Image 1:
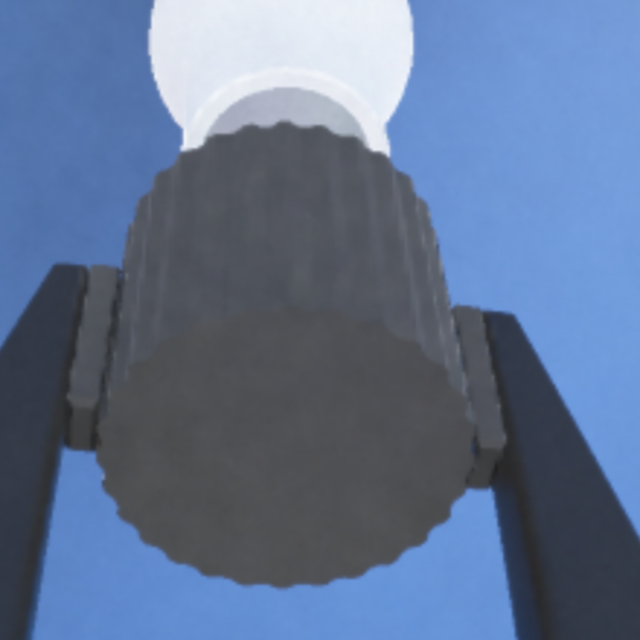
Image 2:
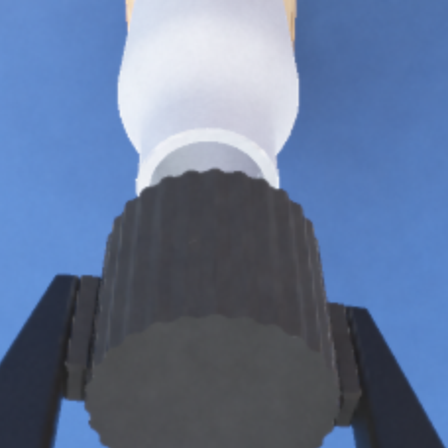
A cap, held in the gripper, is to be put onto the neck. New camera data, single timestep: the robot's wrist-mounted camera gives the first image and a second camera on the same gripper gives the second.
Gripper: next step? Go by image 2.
It's lined up and straight, so slide it straight on.

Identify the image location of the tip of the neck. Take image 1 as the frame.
[285, 164]

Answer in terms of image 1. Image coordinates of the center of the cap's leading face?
[281, 260]

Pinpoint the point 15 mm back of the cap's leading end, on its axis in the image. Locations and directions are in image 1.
[284, 366]

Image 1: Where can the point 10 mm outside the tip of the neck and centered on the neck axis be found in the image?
[287, 217]

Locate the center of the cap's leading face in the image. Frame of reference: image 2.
[212, 258]

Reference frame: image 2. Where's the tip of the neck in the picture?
[207, 191]

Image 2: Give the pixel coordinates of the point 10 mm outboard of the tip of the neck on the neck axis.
[207, 233]

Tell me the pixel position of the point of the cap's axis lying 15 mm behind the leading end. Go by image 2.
[212, 338]

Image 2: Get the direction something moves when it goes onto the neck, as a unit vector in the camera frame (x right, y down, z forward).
[0.01, -0.65, 0.76]

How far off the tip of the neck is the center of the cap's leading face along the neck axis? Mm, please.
16 mm

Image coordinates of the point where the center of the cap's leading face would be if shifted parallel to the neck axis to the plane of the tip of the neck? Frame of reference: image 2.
[212, 188]

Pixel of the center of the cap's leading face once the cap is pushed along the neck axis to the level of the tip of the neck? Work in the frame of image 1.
[279, 169]

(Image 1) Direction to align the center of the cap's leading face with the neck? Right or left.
right
